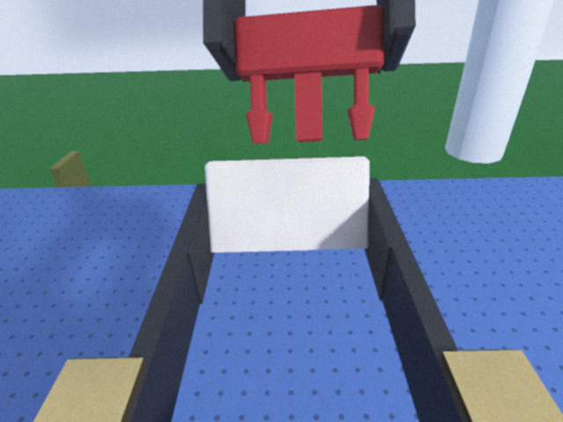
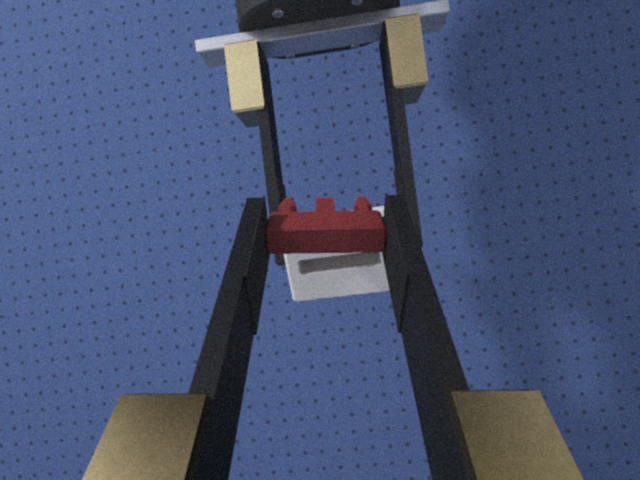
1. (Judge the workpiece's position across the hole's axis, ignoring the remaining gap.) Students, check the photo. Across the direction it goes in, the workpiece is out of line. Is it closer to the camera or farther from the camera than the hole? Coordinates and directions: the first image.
Closer
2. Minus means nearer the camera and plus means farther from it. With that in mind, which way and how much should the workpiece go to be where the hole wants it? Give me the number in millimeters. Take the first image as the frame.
+27.9 mm
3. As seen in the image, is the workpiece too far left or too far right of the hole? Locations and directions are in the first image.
Too far right
